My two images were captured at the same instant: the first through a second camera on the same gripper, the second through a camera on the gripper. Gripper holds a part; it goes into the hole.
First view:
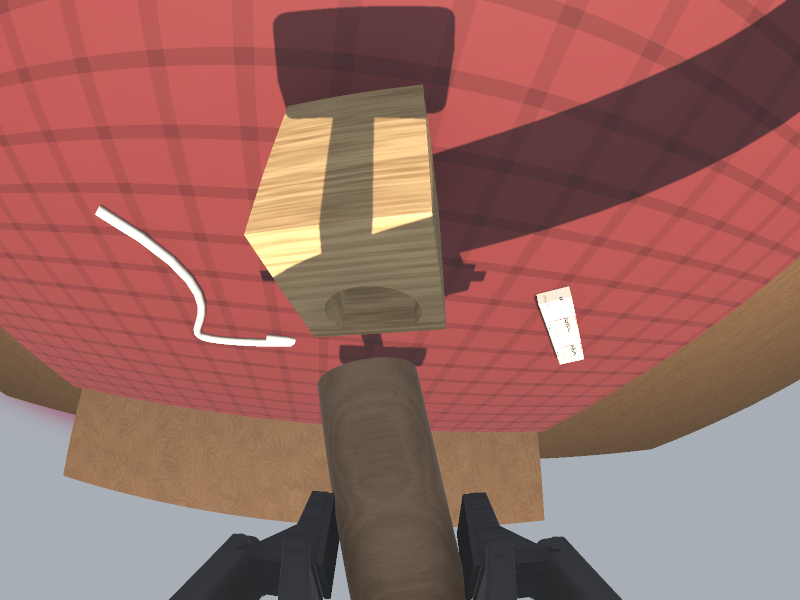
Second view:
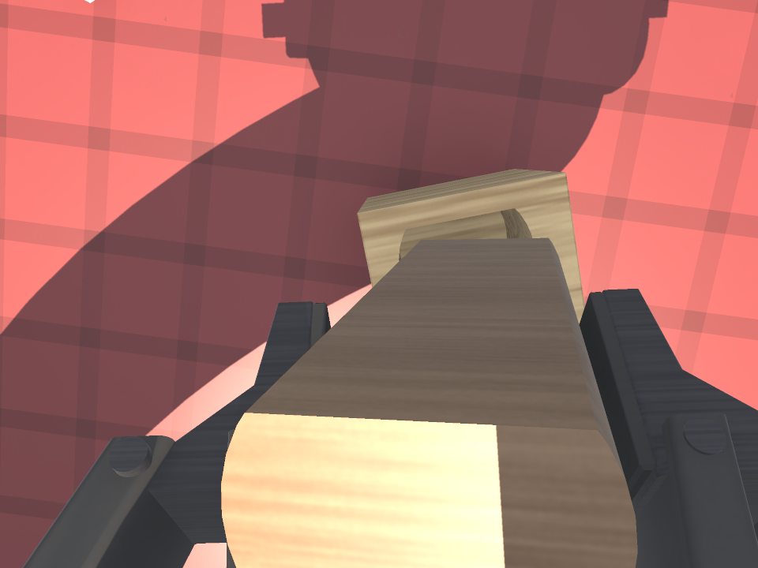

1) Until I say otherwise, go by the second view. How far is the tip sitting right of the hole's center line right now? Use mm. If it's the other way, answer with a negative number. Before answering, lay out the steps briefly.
Tip at (484, 281), hole at (466, 258)
Gap along the axis ≈ 27.2 mm
Pushed straight in, it lands at (469, 262)
Its miss has a component of 3.1 px right
Scale that way ≈ 3.72 px/mm
Offset = 3.1 / 3.72 = 0.8 mm
=> 0.8
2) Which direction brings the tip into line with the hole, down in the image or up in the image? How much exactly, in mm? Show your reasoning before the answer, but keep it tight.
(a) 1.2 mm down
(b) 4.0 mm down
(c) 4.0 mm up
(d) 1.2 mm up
Tip at (484, 281), hole at (466, 258)
Gap along the axis ≈ 27.2 mm
Pushed straight in, it lands at (469, 262)
Its miss has a component of 4.4 px down in the image
Scale that way ≈ 3.67 px/mm
Offset = 4.4 / 3.67 = 1.2 mm
=> d
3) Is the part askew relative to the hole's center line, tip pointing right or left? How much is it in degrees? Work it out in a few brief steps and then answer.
Tip at (484, 281)
50 mm back along its center line: (464, 352)
If it were straight, that would be at (531, 344)
The difference has a component of 65.3 px left
At about 6.65 px/mm, that's 65.3 / 6.65 = 9.8 mm
Its back end leans asin(9.8 / 50) = 11° that way, so its tip points right
=> 11 degrees right
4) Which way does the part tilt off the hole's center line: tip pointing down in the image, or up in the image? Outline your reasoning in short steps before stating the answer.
Tip at (484, 281)
50 mm back along its center line: (464, 352)
If it were straight, that would be at (531, 344)
The difference has a component of 9.8 px down in the image
At about 6.37 px/mm, that's 9.8 / 6.37 = 1.5 mm
Its back end leans asin(1.5 / 50) = 2° that way, so its tip points up in the image
=> Up
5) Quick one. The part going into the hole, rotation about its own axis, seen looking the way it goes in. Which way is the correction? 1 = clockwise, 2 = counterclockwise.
2
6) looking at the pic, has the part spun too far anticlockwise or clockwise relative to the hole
clockwise
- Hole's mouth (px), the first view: (373, 312)
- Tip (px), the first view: (367, 379)
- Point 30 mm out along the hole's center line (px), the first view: (369, 388)
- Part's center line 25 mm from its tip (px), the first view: (380, 449)
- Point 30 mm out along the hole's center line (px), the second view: (482, 278)
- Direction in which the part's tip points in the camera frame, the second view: [0.22, -0.22, 0.95]
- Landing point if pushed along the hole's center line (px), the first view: (370, 311)
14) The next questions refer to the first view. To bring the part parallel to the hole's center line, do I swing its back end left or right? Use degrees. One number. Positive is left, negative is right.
11
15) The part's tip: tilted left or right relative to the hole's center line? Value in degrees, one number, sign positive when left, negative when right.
11
